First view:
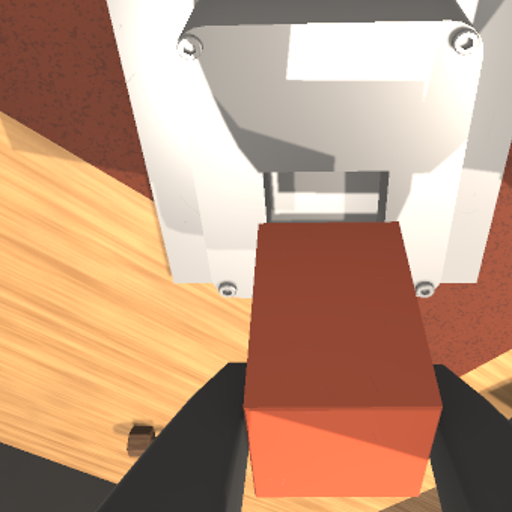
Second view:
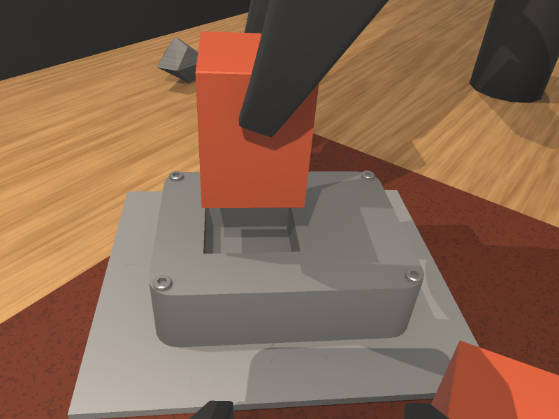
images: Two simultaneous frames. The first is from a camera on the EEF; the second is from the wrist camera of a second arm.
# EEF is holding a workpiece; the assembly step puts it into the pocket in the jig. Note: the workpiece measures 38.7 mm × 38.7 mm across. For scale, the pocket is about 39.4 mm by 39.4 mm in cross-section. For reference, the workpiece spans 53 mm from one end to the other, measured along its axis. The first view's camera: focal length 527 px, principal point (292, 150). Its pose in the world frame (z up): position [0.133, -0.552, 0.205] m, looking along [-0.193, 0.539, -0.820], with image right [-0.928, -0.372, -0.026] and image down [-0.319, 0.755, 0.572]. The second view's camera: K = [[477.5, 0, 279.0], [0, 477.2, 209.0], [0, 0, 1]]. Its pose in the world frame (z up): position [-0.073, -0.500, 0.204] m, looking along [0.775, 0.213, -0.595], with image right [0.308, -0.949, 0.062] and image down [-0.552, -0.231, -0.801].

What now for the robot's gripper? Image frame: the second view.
It's lined up and straight, so slide it straight in.

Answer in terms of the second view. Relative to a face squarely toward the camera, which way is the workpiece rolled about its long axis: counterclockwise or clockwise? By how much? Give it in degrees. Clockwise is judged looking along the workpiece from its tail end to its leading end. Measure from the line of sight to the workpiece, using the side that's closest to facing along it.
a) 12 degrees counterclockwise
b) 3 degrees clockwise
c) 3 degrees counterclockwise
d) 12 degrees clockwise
c
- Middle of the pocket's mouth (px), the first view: (325, 218)
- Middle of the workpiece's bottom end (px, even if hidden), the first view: (327, 269)
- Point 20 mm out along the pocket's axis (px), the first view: (327, 263)
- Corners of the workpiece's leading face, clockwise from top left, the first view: (260, 223), (396, 221), (385, 310), (266, 311)
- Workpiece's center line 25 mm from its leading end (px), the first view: (332, 343)
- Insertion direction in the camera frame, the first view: [0.03, -0.57, 0.82]
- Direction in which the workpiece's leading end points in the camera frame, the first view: [0.00, -0.57, 0.82]
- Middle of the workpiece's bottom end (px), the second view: (251, 179)
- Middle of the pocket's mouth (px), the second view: (249, 222)
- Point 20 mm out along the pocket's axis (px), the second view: (251, 184)
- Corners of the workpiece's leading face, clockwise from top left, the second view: (206, 155), (292, 155), (302, 207), (202, 208)
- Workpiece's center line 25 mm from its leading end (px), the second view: (253, 125)
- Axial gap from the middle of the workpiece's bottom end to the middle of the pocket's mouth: 22.3 mm
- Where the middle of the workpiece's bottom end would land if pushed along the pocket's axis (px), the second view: (250, 222)
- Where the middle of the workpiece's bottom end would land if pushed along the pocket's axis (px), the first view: (325, 218)
